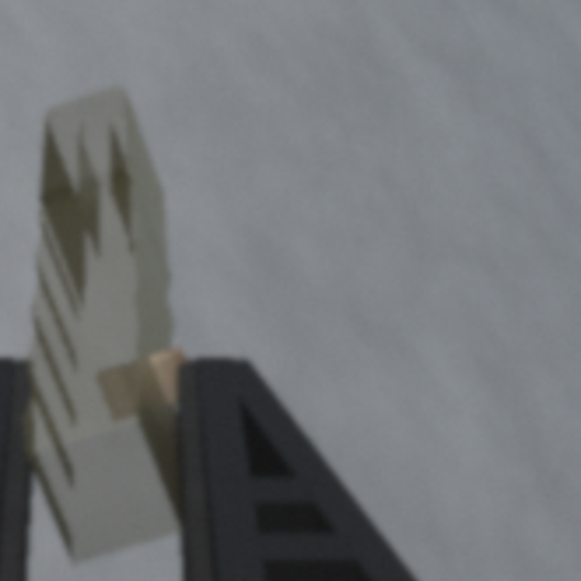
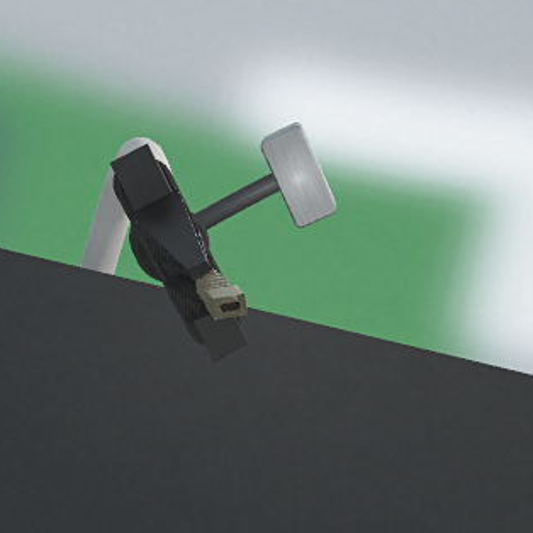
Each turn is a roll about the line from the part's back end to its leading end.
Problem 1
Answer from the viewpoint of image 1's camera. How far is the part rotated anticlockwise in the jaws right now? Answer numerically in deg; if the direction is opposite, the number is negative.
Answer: +19
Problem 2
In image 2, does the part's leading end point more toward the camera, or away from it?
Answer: Toward
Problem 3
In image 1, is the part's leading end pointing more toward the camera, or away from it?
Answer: Away
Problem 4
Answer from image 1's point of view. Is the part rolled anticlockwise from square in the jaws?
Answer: Yes
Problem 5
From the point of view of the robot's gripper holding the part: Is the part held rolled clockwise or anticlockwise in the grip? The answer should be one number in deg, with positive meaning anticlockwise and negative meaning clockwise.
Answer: +19
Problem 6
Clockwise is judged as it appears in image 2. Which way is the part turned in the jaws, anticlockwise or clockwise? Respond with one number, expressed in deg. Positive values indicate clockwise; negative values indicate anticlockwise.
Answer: +19
